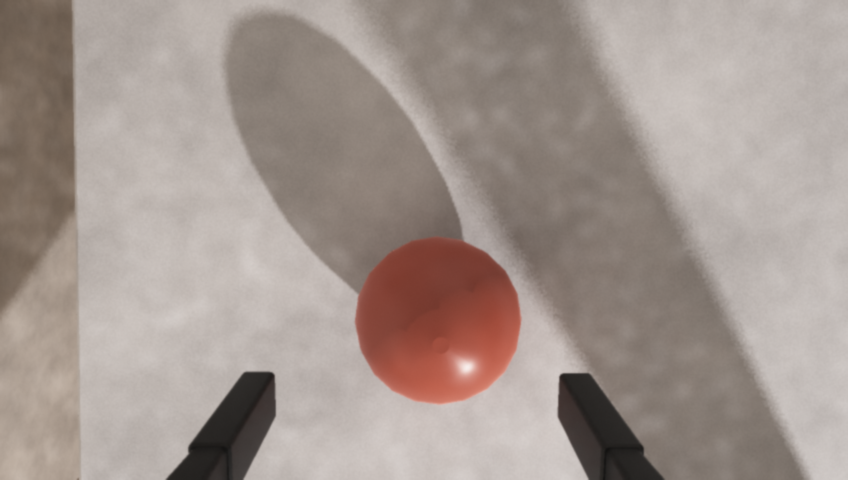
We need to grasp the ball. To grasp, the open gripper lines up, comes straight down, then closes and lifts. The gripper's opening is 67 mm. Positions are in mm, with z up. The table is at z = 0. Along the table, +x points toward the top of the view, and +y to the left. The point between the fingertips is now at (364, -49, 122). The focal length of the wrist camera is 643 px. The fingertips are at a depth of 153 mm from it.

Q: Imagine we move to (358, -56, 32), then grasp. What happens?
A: It's held firmly, and lifts cleanly.
